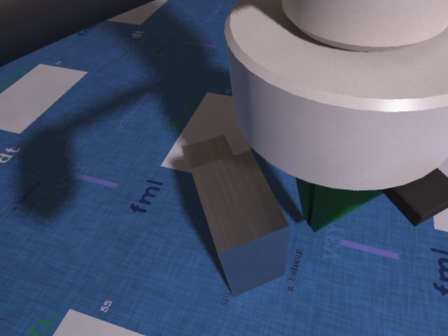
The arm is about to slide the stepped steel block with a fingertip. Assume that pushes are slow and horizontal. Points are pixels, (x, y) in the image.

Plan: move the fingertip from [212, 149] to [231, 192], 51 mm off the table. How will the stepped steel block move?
It slides along with almost no turn.
